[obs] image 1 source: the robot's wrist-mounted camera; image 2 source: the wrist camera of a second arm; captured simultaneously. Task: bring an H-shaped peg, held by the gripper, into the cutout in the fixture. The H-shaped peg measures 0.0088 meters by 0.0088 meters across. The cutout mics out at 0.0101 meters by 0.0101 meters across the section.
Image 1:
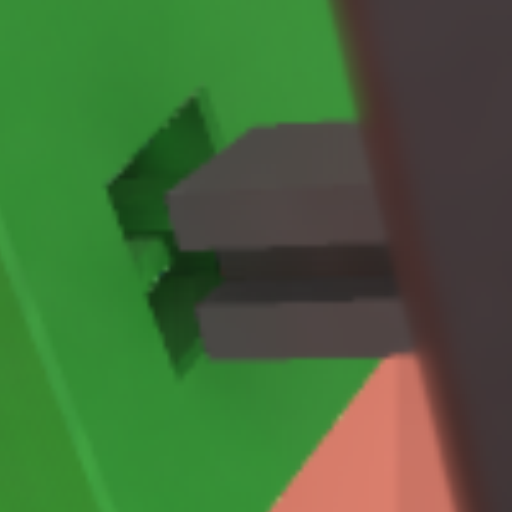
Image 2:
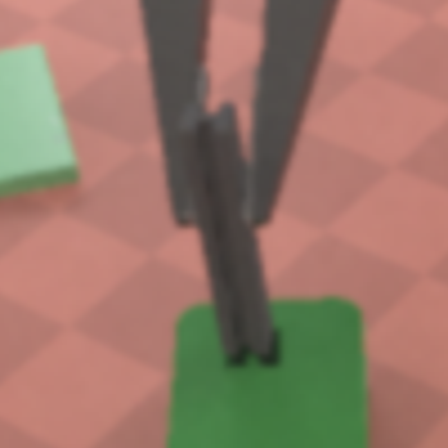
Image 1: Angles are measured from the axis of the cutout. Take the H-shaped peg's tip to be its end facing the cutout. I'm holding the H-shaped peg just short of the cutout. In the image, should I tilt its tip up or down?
Down
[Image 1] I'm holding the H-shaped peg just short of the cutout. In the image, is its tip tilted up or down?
Up
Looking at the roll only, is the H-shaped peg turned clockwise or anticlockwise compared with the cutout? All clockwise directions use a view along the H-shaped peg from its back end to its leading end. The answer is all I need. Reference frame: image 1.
clockwise
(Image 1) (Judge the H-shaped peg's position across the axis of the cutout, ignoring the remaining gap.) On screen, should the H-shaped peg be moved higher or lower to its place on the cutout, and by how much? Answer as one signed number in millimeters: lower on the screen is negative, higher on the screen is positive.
+0.8 mm
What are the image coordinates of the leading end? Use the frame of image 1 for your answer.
(224, 242)
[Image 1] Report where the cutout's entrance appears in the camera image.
(191, 229)
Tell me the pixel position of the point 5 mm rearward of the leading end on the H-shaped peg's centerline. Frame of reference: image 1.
(311, 238)
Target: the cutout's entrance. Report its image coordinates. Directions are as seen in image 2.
(253, 347)
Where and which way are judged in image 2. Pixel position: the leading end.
(248, 340)
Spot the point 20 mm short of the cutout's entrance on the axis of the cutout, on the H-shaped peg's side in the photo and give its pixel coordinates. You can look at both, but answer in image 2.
(242, 271)
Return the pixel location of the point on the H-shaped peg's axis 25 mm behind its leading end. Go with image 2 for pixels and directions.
(229, 239)
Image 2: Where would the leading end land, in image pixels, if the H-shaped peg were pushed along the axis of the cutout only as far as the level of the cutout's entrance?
(249, 346)
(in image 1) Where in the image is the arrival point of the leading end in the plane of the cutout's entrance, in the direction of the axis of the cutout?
(194, 245)
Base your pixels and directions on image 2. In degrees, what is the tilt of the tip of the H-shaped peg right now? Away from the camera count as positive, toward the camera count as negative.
-3°
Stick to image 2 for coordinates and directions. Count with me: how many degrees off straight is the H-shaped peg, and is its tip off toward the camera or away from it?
3 degrees, toward the camera.
